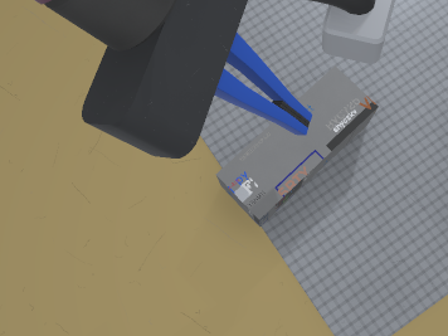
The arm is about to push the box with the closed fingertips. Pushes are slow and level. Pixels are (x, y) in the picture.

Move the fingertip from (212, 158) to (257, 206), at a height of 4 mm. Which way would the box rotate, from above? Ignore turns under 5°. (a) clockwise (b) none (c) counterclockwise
c
